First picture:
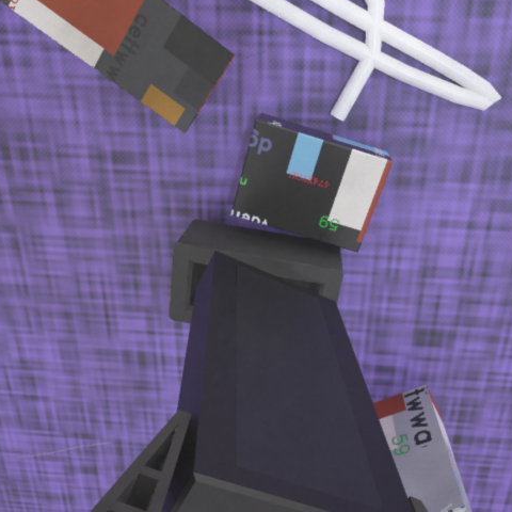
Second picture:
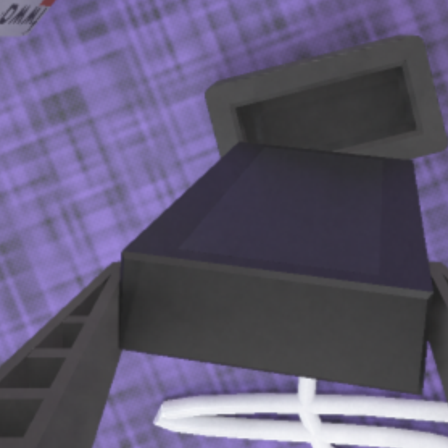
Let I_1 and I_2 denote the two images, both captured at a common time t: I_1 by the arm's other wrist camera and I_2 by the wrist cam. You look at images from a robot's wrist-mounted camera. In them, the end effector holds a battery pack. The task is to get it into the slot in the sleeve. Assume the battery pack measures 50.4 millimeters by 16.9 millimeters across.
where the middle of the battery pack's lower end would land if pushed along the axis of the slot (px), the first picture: (272, 270)
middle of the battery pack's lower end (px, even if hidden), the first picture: (267, 293)
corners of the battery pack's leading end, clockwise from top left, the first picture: (216, 252), (332, 301), (313, 331), (199, 285)
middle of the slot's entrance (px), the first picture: (253, 296)
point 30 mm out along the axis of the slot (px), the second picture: (334, 132)

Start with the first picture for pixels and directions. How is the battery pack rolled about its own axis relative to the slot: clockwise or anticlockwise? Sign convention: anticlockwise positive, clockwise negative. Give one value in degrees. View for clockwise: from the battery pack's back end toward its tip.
-19

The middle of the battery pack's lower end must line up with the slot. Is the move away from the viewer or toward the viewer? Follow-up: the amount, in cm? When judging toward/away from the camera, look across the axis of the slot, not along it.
away, 1.41 cm

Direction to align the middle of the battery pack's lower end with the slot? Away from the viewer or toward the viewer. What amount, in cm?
away, 1.41 cm

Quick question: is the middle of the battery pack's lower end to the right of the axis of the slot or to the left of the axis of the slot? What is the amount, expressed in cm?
right, 0.51 cm

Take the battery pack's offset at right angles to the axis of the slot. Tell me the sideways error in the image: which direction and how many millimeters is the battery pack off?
Right, 5.1 mm

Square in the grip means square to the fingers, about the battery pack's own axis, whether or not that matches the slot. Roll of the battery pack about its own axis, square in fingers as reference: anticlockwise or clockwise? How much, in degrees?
clockwise, 4°
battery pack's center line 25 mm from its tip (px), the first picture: (271, 330)
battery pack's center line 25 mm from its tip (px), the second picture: (313, 201)
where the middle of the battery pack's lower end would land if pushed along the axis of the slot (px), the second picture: (318, 165)

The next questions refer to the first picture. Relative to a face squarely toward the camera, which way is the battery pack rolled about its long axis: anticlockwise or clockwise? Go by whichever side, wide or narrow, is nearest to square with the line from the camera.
clockwise
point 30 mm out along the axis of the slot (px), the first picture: (243, 335)
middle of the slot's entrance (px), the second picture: (326, 119)

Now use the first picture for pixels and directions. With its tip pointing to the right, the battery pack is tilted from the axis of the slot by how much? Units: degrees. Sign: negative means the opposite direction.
-9

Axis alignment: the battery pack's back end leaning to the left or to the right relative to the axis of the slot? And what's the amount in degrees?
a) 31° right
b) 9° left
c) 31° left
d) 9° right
d
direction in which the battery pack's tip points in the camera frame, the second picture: [0.15, -0.09, 0.98]
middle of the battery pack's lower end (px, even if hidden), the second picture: (322, 178)
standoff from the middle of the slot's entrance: 2.05 cm

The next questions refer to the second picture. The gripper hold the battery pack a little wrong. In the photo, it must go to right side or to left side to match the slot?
Right side

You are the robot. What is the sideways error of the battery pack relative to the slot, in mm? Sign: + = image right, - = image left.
-2.6 mm
